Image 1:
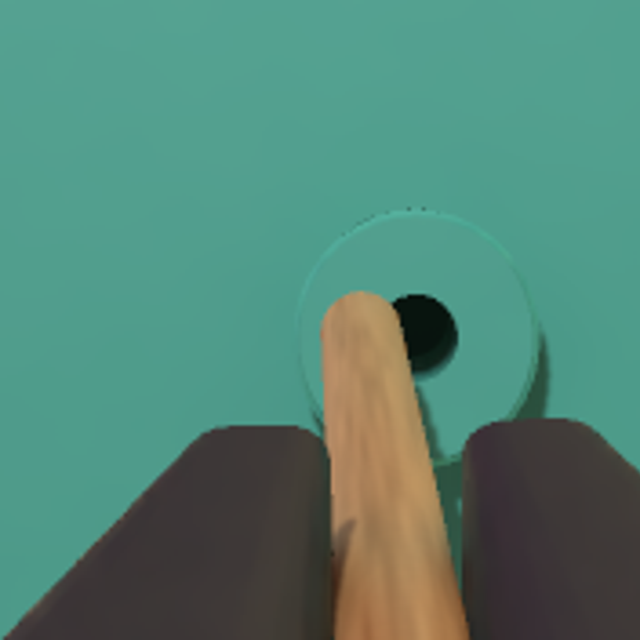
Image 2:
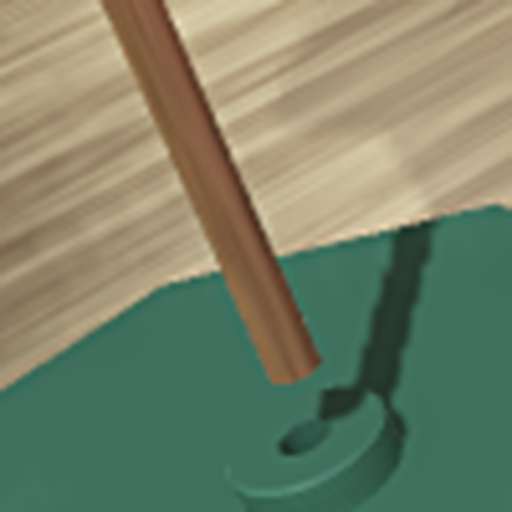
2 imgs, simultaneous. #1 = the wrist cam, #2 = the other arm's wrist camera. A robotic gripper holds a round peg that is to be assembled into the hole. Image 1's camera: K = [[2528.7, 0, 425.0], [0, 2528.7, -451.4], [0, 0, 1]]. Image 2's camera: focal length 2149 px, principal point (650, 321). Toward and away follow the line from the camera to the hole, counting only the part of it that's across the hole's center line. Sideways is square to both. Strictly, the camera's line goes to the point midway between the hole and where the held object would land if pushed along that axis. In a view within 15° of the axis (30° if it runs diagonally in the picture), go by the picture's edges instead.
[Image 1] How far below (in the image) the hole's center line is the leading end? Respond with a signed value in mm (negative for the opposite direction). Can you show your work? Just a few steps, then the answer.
Leading end at (360, 333), hole at (416, 337)
Gap along the axis ≈ 6.8 mm
Pushed straight in, it lands at (362, 328)
Its miss has a component of 9.3 px up in the image
Scale that way ≈ 19.21 px/mm
Offset = 9.3 / 19.21 = 0.5 mm
Answer: -0.5
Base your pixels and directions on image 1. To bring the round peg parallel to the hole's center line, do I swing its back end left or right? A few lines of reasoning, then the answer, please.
Leading end at (360, 333)
50 mm back along its center line: (397, 609)
If it were straight, that would be at (340, 390)
The difference has a component of 57.5 px right
At about 30.73 px/mm, that's 57.5 / 30.73 = 1.9 mm
Its back end leans asin(1.9 / 50) = 2° that way, so its leading end points left
Answer: Left
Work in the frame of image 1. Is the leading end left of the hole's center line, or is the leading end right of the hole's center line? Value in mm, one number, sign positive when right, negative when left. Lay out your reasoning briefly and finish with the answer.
Leading end at (360, 333), hole at (416, 337)
Gap along the axis ≈ 6.8 mm
Pushed straight in, it lands at (362, 328)
Its miss has a component of 53.9 px left
Scale that way ≈ 18.36 px/mm
Offset = 53.9 / 18.36 = 2.9 mm
Answer: -2.9
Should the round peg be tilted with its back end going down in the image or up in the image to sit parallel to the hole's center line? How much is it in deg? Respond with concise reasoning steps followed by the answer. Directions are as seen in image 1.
Leading end at (360, 333)
50 mm back along its center line: (397, 609)
If it were straight, that would be at (340, 390)
The difference has a component of 220.0 px down in the image
At about 32.67 px/mm, that's 220.0 / 32.67 = 6.7 mm
Its back end leans asin(6.7 / 50) = 8° that way, so its leading end points up in the image
Answer: Up, 8 deg
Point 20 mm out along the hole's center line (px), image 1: (419, 354)
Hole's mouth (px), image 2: (304, 437)
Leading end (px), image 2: (296, 370)
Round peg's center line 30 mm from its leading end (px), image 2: (136, 10)
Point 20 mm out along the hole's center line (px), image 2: (194, 230)
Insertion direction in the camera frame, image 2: [0.33, 0.80, 0.51]
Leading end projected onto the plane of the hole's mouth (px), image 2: (332, 439)
